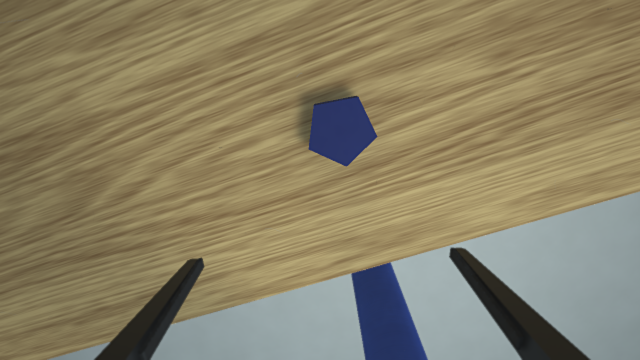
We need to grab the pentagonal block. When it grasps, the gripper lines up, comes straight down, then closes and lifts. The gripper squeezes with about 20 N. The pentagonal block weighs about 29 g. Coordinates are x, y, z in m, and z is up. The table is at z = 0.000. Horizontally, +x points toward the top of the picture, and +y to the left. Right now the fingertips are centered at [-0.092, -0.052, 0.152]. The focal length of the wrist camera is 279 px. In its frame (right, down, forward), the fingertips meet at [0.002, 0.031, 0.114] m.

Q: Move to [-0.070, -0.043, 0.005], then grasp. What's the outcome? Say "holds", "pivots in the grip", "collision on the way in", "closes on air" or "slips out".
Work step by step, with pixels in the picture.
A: Open fingertips: [253, 133] and [368, 128]
Their height above the table: 0.005 m
Way in: a finger hits the pentagonal block at [370, 132].
Answer: collision on the way in

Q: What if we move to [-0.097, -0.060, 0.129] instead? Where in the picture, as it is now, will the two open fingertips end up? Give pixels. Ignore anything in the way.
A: [239, 240] and [444, 232]

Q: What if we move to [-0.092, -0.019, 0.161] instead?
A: [105, 278] and [372, 267]

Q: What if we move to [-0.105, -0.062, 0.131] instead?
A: [244, 256] and [448, 247]

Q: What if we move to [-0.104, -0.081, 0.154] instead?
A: [275, 288] and [516, 278]

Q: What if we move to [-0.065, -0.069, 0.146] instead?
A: [241, 194] and [497, 183]

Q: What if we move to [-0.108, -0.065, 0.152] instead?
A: [239, 292] and [473, 283]

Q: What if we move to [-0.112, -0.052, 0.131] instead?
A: [225, 268] and [424, 260]

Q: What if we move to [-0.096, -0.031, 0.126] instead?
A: [182, 236] and [383, 227]
